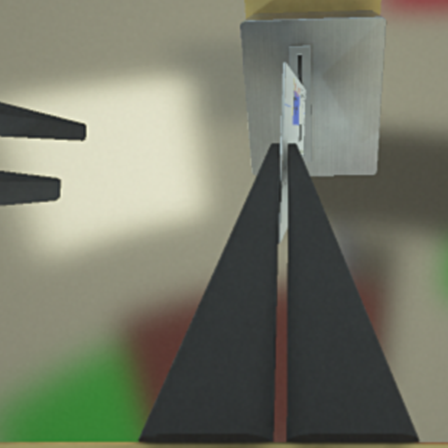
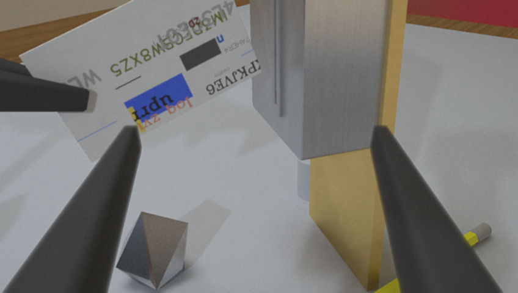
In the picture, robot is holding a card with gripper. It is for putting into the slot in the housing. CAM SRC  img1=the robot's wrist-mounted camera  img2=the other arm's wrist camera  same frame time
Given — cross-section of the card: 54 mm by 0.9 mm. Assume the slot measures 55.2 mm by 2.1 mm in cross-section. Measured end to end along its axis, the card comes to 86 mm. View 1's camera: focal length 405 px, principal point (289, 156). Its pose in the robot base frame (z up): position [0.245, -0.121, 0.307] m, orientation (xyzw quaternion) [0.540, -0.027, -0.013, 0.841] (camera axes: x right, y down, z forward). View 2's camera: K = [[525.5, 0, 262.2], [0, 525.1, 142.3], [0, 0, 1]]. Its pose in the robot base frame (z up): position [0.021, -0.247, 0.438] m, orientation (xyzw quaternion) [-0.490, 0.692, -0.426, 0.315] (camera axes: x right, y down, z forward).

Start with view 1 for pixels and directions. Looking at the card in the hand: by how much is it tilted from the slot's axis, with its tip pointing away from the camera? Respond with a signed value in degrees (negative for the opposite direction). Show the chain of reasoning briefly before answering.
Tip at (302, 143)
50 mm back along its center line: (293, 148)
If it were straight, that would be at (300, 192)
The difference has a component of 39.5 px toward the camera
At about 2.28 px/mm, that's 39.5 / 2.28 = 17.3 mm
Its tail end leans asin(17.3 / 50) = 20° that way, so its tip points away from the camera
Final answer: 20

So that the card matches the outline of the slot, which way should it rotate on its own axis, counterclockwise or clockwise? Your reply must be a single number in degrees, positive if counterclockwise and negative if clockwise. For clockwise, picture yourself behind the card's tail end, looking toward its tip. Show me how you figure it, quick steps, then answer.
Across its tip, its midline runs from (300, 193) to (304, 92)
Matched to the slot, that would run from (302, 193) to (302, 92)
So it's rolled about 2° clockwise
Final answer: 2

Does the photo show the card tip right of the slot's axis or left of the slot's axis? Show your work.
Tip at (302, 143), slot at (300, 107)
Gap along the axis ≈ 14.9 mm
Pushed straight in, it lands at (303, 132)
Its miss has a component of 4.1 px right
Scale that way ≈ 1.87 px/mm
Offset = 4.1 / 1.87 = 2.2 mm
Final answer: Right

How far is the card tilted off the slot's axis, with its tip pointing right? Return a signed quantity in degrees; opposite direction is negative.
4

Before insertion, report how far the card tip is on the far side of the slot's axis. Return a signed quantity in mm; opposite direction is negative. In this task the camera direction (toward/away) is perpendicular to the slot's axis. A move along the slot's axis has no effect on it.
14.0

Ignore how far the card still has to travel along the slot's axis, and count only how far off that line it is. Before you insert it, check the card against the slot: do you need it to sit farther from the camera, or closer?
Closer
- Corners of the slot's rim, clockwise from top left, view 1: (297, 55), (301, 55), (303, 155), (299, 155)
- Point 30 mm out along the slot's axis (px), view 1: (299, 127)
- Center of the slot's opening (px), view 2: (274, 48)
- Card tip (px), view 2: (241, 19)
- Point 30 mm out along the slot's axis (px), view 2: (209, 55)
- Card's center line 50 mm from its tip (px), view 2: (137, 72)
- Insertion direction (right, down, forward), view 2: [0.95, -0.16, 0.28]
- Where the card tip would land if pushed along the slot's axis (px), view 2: (273, 16)

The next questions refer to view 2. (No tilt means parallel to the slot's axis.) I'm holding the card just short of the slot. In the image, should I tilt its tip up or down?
Down

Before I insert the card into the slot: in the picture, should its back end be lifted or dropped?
Lifted

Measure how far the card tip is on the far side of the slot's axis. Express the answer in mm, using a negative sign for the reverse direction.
-2.7
